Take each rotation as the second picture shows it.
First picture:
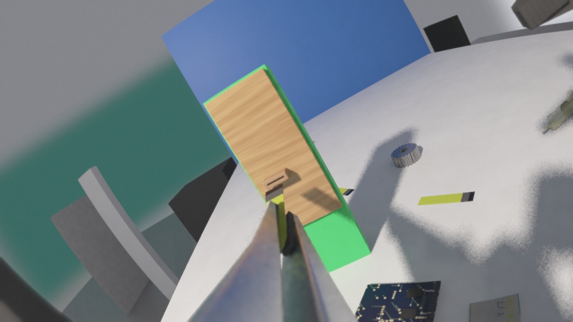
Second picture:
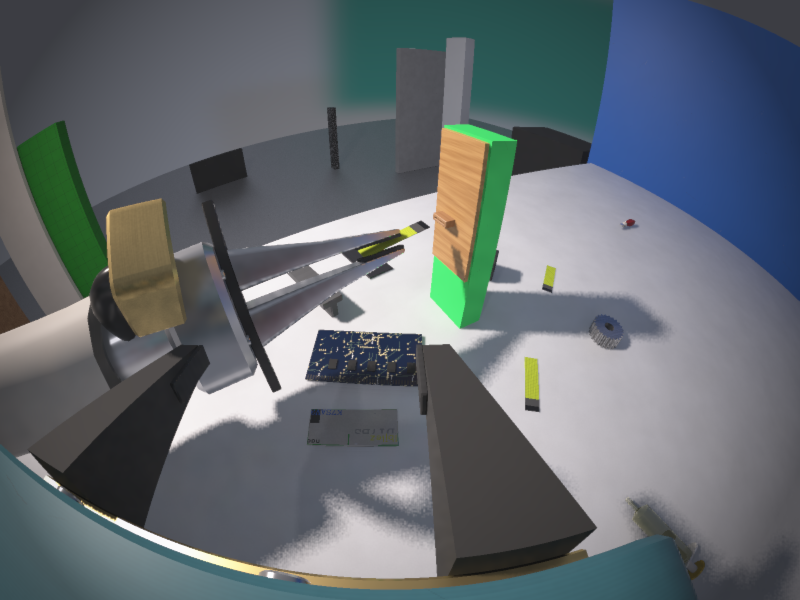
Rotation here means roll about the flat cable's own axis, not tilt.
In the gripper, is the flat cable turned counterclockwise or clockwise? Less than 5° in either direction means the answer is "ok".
clockwise
